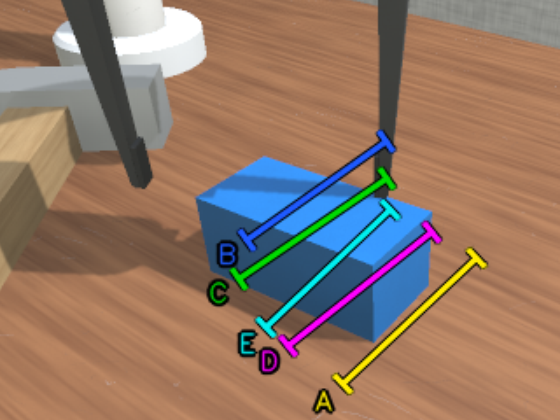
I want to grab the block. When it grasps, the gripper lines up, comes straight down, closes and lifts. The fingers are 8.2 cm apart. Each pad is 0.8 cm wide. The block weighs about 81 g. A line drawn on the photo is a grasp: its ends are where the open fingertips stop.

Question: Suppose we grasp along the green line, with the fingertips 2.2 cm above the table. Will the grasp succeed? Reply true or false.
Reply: true
